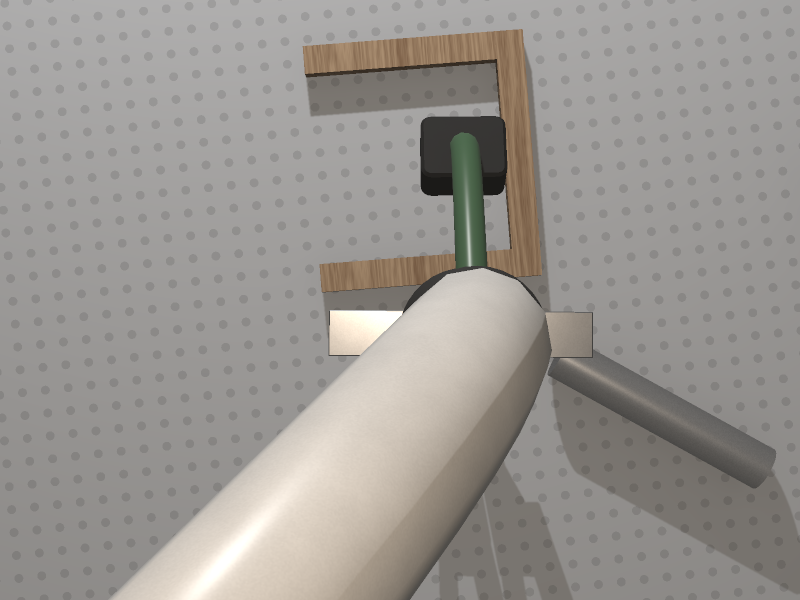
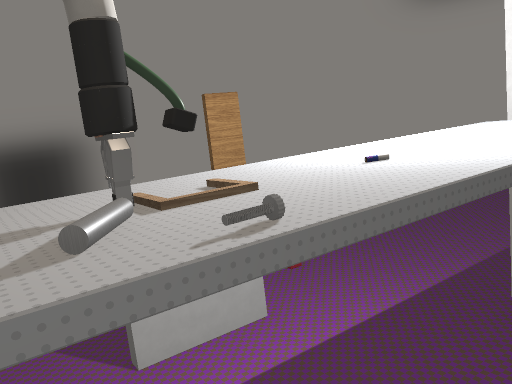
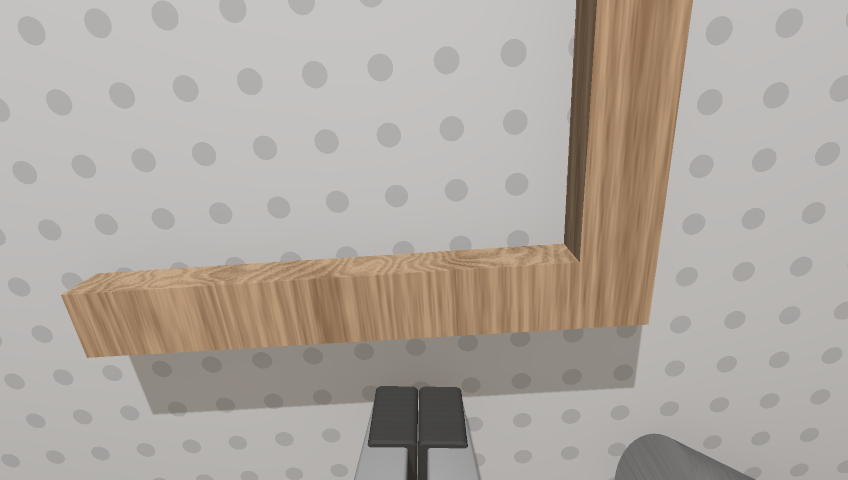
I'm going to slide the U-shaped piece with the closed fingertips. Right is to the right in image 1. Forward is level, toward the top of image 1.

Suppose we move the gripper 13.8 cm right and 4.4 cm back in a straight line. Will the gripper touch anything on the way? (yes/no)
yes
